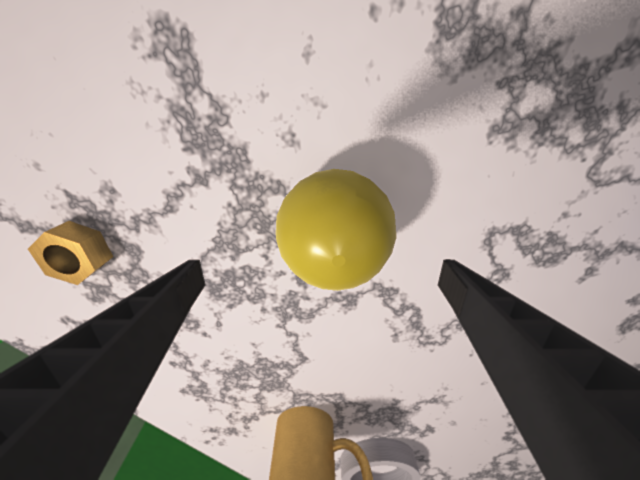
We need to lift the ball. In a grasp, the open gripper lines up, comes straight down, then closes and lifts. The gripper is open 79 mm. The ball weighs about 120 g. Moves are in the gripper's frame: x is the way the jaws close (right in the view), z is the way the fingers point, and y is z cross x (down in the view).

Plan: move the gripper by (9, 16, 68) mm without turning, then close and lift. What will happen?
It's held firmly, and lifts cleanly.

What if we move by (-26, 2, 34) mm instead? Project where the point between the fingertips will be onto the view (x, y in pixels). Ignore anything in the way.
(263, 233)

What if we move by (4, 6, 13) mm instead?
(331, 266)
